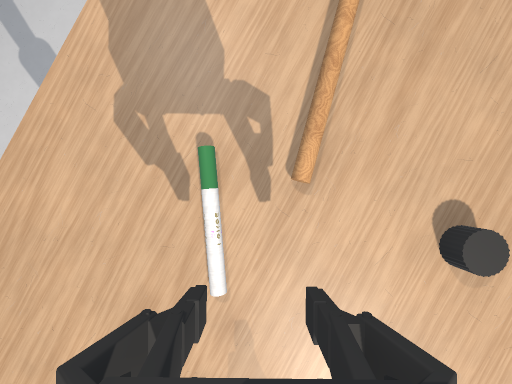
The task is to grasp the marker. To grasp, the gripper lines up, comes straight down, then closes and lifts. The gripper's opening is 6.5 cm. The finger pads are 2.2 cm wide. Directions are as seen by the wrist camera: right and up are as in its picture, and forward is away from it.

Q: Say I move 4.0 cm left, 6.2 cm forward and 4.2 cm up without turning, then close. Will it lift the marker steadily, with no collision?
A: No
